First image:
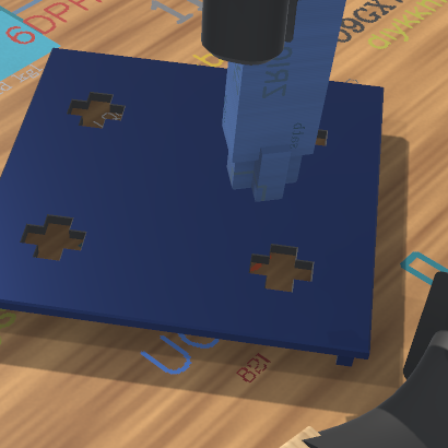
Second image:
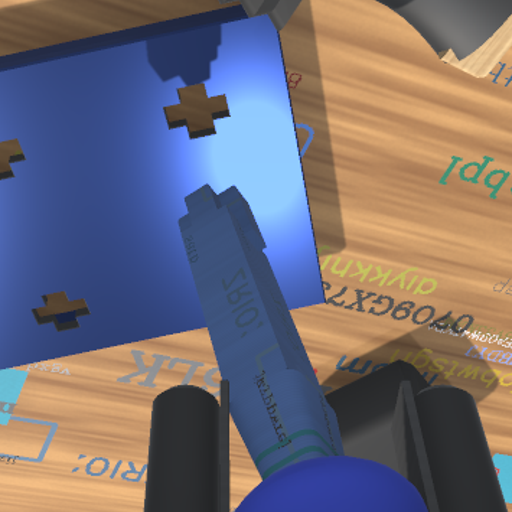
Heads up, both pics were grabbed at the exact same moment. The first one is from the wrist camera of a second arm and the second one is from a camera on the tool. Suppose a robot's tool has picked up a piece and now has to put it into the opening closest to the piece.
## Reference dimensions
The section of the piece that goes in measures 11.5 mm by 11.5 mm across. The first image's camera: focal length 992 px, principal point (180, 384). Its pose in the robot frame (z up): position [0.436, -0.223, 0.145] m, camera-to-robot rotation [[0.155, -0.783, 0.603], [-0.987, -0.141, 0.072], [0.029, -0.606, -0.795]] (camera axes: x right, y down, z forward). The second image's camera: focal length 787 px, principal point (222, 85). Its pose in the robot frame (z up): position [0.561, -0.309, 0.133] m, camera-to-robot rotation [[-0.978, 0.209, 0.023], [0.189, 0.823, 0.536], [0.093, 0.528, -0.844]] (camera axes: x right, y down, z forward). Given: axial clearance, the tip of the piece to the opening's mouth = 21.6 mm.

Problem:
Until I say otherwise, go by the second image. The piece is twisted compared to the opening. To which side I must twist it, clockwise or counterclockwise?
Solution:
Clockwise
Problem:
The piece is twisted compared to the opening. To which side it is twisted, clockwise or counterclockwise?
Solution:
Counterclockwise
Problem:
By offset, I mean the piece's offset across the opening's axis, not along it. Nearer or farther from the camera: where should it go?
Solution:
nearer
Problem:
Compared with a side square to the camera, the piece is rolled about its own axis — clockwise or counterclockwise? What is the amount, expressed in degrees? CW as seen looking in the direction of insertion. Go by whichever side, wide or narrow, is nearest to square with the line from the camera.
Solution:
Counterclockwise, 16 deg
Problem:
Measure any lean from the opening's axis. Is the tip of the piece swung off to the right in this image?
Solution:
No.
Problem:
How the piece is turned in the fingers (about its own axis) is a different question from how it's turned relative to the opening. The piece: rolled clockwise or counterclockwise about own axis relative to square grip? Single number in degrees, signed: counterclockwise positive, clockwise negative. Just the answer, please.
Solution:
31
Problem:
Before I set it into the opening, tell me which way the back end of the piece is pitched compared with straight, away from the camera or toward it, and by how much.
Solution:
Toward the camera by 2°
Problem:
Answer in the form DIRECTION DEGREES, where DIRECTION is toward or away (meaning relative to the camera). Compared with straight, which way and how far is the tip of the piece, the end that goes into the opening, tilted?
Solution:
away 2
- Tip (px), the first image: (261, 176)
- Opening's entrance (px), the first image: (281, 267)
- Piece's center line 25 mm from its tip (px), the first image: (278, 65)
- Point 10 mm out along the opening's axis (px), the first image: (287, 229)
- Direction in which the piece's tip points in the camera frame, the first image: [-0.03, 0.49, 0.87]
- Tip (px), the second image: (212, 210)
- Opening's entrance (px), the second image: (196, 111)
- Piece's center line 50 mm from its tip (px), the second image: (304, 472)
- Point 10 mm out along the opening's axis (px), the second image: (200, 143)
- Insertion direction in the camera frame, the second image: [-0.09, -0.53, 0.84]
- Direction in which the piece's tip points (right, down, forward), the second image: [-0.22, -0.47, 0.85]
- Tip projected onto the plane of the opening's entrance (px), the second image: (203, 136)
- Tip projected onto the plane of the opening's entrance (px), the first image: (250, 263)
